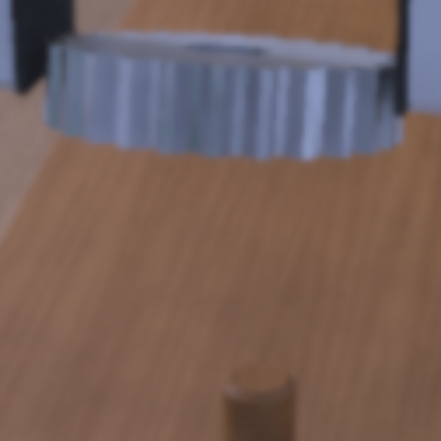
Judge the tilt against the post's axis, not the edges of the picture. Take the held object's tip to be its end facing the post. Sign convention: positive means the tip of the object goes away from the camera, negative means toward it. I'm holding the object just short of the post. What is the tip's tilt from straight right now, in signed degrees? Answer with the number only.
-11

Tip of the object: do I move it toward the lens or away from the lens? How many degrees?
Away from the lens, 11°

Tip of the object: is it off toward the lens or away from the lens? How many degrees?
Toward the lens, 11°

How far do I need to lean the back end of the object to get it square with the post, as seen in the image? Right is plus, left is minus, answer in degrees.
-3°

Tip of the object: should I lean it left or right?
Right.

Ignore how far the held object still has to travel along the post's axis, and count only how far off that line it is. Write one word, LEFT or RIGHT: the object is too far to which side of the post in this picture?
LEFT
